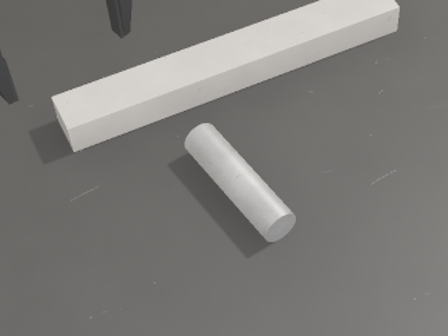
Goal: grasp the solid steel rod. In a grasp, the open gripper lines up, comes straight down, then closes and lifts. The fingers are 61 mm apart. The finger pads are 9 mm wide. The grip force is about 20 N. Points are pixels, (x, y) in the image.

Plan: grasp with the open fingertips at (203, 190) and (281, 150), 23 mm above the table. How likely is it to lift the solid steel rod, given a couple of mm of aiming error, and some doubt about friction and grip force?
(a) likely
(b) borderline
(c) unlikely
c
